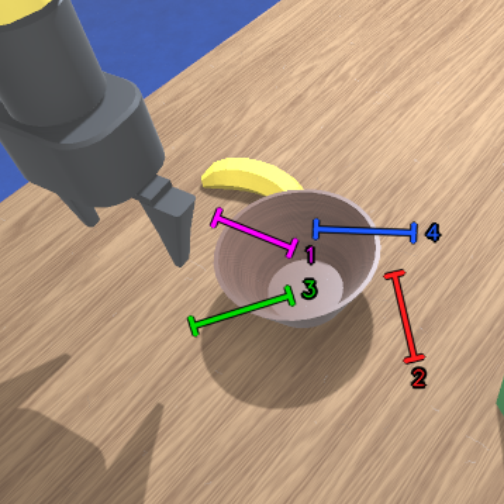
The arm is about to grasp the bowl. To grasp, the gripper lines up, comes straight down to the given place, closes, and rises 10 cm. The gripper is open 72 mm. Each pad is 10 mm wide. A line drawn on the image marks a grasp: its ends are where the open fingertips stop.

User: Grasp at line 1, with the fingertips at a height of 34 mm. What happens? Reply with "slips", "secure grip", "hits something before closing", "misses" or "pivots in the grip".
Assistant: pivots in the grip
